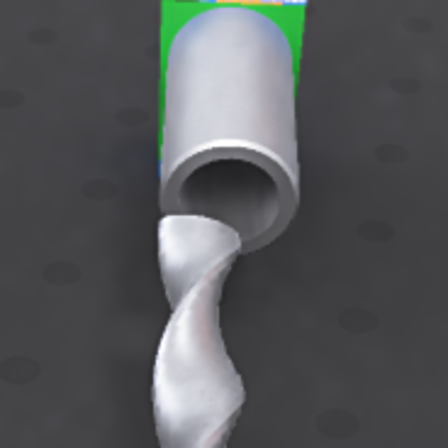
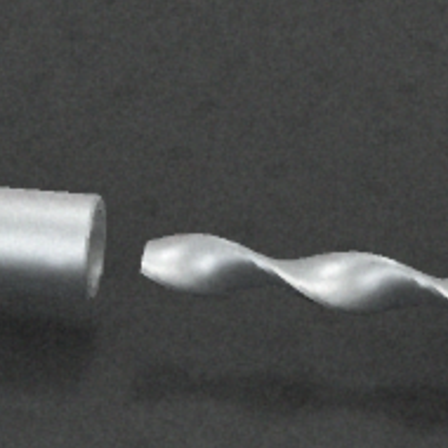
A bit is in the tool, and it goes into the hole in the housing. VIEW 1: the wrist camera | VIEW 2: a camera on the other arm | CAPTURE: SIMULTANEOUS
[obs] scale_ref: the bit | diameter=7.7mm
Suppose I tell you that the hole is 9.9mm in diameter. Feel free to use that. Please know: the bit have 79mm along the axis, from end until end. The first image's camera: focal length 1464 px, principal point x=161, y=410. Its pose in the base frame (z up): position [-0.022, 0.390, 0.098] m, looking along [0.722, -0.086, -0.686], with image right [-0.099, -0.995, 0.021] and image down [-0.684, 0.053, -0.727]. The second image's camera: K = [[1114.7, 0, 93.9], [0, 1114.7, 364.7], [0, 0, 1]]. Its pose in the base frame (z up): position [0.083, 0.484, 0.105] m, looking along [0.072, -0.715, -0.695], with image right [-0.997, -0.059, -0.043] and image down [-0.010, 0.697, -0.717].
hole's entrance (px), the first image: x=229, y=201
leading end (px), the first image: x=199, y=231
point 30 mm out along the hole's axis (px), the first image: x=228, y=416
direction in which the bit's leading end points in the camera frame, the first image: [0.02, -0.72, 0.69]
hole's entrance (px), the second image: x=97, y=248
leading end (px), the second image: x=144, y=258
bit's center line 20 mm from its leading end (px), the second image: x=305, y=277
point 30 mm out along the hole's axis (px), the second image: x=333, y=269
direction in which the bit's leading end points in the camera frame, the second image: [-0.98, -0.13, 0.12]
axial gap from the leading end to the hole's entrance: 6.7 mm
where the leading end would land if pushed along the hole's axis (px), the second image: x=92, y=253
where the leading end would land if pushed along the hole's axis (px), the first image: x=200, y=189

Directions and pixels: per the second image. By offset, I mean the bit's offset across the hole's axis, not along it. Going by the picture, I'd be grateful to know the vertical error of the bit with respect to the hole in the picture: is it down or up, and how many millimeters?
Down, 0.7 mm

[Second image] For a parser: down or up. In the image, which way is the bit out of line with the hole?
down

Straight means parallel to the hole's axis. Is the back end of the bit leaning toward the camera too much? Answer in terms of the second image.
No

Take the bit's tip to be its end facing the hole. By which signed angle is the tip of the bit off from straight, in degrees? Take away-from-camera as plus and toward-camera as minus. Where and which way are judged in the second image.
-2°

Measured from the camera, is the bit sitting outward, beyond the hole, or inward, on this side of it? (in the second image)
Inward

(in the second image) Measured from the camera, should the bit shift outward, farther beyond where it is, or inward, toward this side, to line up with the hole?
Outward

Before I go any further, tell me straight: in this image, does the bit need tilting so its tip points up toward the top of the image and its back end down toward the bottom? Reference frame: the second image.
No

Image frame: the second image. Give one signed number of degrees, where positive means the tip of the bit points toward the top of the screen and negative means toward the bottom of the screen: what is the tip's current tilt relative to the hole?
2
